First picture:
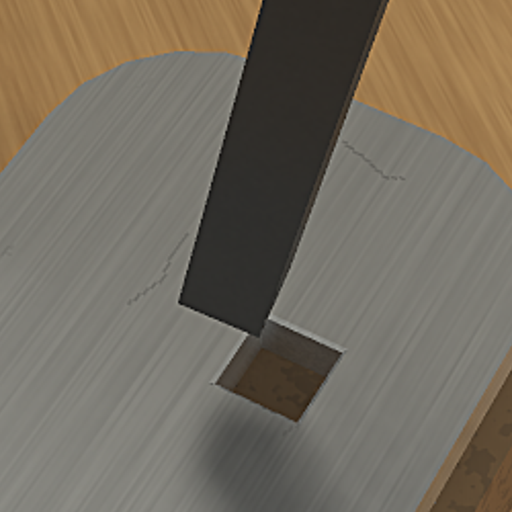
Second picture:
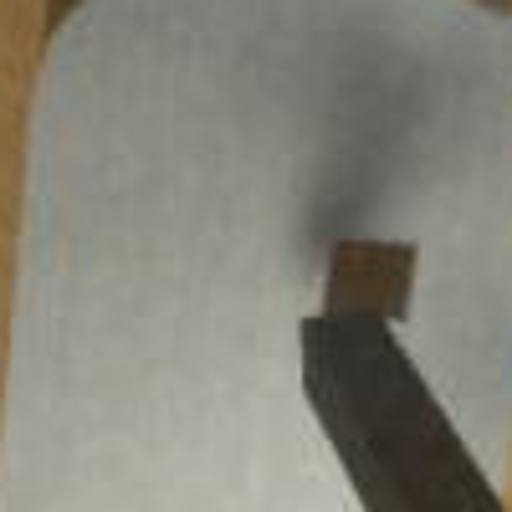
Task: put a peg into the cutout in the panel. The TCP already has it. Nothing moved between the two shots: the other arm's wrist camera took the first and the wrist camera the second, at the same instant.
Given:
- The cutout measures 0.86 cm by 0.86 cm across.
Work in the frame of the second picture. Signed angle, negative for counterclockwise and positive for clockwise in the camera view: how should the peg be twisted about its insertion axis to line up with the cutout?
9°
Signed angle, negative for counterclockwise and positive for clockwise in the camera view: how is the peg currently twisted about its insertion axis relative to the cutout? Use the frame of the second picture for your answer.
-9°
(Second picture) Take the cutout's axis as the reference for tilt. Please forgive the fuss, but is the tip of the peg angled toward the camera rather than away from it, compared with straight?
Yes
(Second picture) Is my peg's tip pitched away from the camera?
No.
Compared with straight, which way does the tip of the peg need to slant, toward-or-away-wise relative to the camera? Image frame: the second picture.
Away from the camera
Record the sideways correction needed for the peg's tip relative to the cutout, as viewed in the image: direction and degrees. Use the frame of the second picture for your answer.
Right, 11°
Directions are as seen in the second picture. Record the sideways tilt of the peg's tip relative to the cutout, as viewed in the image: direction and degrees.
Left, 11°
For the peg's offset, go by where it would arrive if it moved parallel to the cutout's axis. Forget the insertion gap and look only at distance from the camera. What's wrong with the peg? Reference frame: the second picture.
Too far from the camera.
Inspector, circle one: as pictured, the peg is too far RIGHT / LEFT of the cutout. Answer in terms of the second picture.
Left
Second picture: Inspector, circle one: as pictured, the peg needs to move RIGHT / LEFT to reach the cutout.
Right
